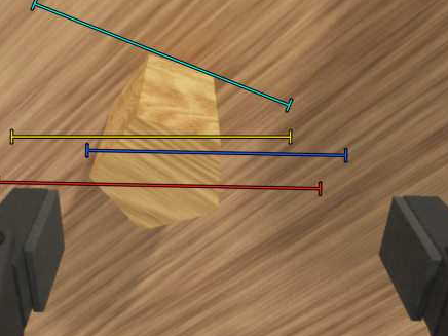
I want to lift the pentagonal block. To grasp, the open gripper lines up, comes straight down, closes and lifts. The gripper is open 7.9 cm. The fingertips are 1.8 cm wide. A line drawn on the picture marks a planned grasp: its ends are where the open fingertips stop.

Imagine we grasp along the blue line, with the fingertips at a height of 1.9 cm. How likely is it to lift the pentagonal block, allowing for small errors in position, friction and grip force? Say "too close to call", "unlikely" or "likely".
likely
